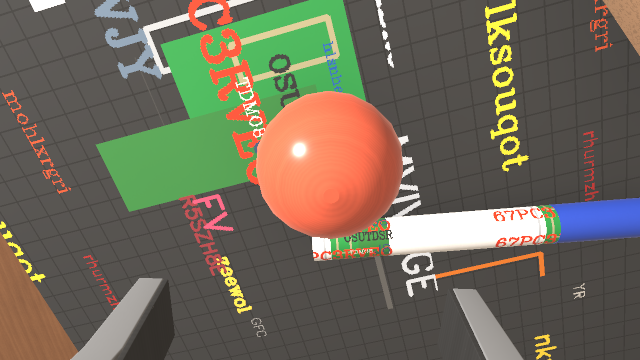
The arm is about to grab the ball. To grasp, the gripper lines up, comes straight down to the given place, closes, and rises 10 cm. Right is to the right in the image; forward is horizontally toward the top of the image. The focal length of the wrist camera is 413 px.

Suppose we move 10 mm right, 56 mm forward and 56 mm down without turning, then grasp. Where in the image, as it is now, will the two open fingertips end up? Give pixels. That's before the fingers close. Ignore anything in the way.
(234, 67) and (445, 76)

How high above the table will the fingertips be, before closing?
16 mm

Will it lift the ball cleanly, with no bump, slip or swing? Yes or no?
No
